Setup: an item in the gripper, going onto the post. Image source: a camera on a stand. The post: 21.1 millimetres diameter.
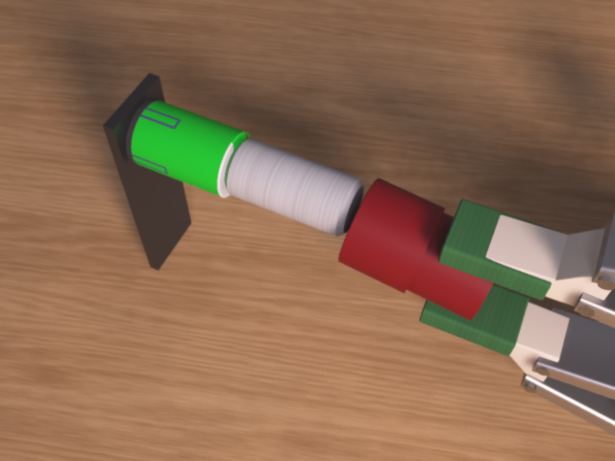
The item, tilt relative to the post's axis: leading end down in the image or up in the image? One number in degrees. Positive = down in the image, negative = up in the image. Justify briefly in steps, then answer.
Leading end at (358, 219)
30 mm back along its center line: (439, 258)
If it were straight, that would be at (442, 251)
The difference has a component of 7.0 px down in the image
At about 3.02 px/mm, that's 7.0 / 3.02 = 2.3 mm
Its tail end leans asin(2.3 / 30) = 4° that way, so its leading end points up in the image
Answer: -4

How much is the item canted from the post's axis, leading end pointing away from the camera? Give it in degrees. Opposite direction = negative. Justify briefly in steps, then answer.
If it were straight, the item would be seen about 80° from end-on
It's seen about 84° from end-on
Its tail end leans 84 - 80 = 4° away from the camera, so its leading end points toward the camera
Answer: -4
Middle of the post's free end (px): (353, 209)
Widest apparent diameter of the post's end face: 50 px
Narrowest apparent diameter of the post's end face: 9 px
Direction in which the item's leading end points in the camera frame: [-0.89, -0.43, 0.16]
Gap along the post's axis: 2.6 mm
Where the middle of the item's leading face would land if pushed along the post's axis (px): (351, 217)
